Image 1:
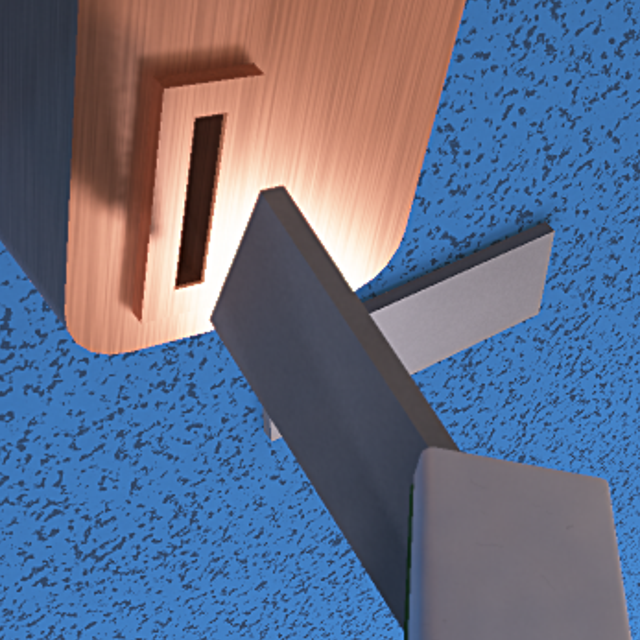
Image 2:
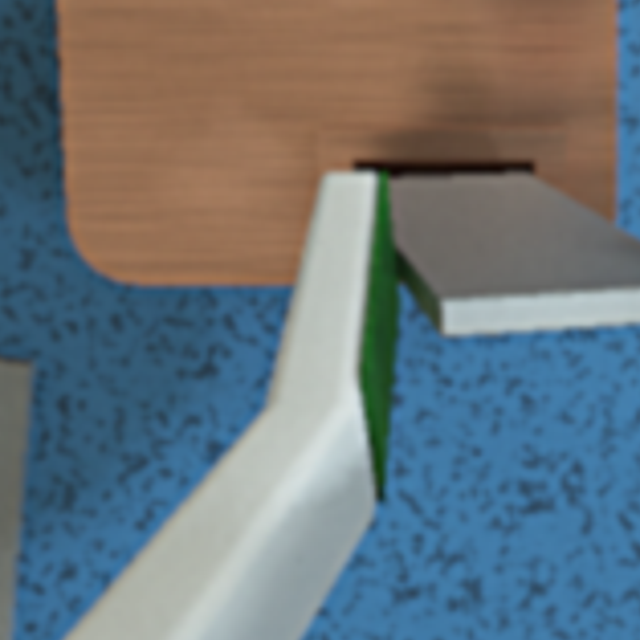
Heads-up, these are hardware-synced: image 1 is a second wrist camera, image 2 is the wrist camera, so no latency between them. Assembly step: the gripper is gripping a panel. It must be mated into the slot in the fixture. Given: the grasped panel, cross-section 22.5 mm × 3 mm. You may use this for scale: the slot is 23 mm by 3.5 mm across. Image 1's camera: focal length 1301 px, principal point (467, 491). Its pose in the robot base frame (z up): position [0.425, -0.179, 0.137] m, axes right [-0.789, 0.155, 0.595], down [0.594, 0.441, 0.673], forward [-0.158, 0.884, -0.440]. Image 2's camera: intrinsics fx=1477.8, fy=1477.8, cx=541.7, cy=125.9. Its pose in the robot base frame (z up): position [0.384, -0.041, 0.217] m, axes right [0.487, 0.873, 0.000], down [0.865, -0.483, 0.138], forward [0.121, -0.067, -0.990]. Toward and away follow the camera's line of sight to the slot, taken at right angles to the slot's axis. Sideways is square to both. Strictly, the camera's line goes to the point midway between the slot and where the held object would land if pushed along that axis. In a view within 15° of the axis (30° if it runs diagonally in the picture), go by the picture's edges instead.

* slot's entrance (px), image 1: (199, 205)
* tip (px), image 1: (243, 254)
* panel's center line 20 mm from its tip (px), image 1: (335, 398)
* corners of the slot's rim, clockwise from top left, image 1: (196, 119), (225, 115), (202, 281), (176, 287)
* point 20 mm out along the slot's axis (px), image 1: (293, 313)
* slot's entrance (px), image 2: (443, 175)
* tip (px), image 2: (437, 188)
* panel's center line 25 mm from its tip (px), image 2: (479, 224)
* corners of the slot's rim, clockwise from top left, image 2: (352, 162), (533, 162), (533, 188), (353, 188)
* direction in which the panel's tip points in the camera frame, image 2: [-0.25, -0.11, 0.96]
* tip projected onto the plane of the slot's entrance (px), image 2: (442, 175)
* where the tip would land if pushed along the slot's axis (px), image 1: (199, 205)
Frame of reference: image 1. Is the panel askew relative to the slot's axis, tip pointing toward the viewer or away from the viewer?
toward
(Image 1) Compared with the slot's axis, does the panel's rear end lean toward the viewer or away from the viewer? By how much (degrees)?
12° away
